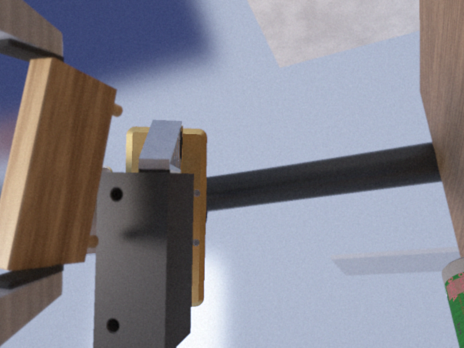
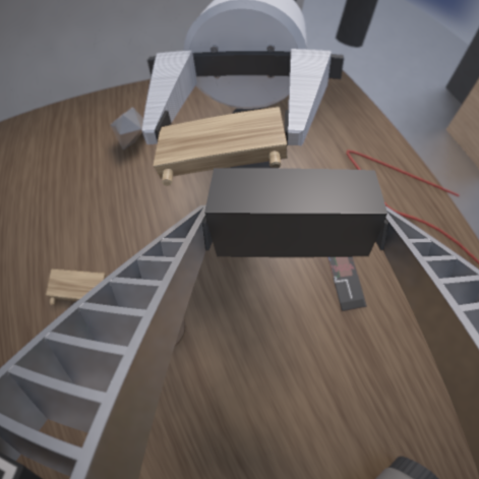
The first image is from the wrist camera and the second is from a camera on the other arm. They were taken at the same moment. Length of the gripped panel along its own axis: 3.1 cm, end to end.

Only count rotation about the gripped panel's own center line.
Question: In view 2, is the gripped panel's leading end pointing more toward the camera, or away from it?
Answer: toward
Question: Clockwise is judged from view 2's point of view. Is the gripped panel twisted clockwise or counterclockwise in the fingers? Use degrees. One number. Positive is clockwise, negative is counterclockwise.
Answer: -5
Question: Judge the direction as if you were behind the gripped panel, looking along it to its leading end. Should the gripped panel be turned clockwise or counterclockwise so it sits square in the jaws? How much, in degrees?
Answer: 5° counterclockwise
